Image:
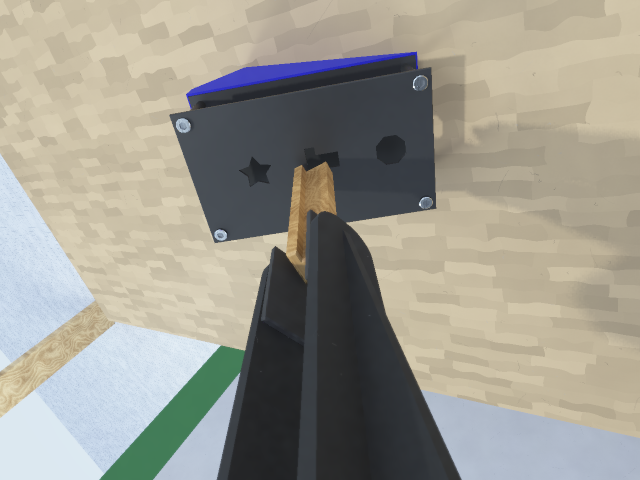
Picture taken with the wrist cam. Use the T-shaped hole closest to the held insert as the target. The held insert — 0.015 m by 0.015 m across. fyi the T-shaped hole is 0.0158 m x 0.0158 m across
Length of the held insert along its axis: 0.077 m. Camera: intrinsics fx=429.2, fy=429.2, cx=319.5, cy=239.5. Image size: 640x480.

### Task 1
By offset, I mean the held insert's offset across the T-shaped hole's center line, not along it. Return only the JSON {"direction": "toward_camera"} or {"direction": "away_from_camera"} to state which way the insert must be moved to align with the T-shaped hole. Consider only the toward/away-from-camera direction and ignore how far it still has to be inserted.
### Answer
{"direction": "toward_camera"}
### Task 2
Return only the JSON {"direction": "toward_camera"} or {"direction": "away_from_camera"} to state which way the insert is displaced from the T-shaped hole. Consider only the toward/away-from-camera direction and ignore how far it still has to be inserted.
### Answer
{"direction": "away_from_camera"}
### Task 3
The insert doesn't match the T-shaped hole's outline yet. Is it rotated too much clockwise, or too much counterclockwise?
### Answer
It's rotated too much counterclockwise.
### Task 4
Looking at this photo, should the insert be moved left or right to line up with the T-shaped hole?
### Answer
It should be moved right.
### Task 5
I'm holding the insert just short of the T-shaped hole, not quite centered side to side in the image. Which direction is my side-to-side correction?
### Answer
Rightward.
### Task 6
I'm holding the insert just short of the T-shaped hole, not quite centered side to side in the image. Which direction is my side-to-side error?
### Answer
Leftward.
